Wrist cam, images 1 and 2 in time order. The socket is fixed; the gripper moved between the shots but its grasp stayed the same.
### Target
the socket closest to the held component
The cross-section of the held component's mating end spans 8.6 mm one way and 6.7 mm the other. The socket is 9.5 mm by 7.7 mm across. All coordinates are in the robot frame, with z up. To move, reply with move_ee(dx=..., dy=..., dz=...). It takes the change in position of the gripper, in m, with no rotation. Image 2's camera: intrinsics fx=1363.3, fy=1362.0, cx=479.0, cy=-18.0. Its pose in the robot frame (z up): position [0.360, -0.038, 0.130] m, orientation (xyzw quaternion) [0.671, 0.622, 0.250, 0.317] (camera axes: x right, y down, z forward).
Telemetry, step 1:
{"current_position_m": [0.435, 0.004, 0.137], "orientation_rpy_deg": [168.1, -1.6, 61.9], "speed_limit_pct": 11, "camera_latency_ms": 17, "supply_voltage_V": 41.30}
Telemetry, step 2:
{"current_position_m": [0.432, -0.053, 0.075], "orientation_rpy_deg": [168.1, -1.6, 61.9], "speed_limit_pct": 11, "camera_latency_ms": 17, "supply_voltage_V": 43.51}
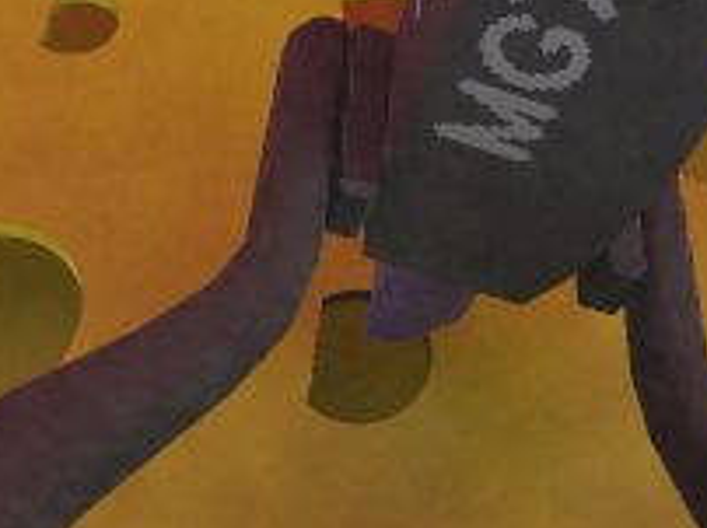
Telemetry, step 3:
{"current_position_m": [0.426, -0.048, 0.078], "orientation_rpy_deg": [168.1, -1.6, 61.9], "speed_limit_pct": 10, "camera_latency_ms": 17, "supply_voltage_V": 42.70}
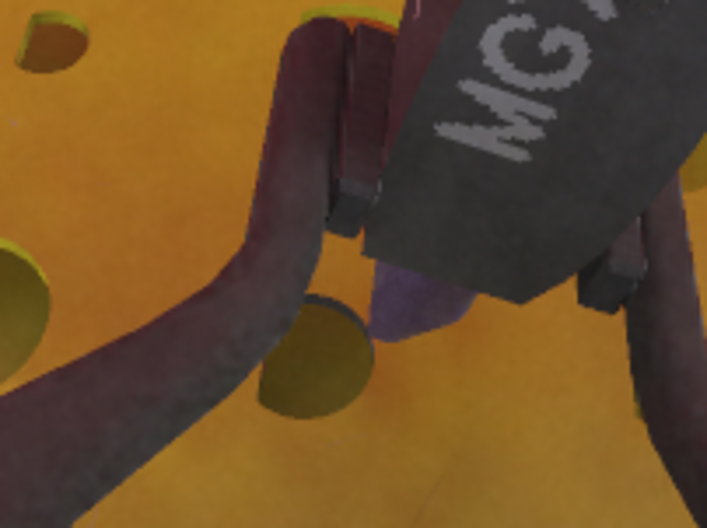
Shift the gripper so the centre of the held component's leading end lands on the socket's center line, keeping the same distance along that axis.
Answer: move_ee(dx=-0.001, dy=-0.005, dz=-0.001)

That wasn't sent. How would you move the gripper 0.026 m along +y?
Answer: move_ee(dx=0.000, dy=0.026, dz=0.000)

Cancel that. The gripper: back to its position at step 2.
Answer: move_ee(dx=0.006, dy=-0.005, dz=-0.003)
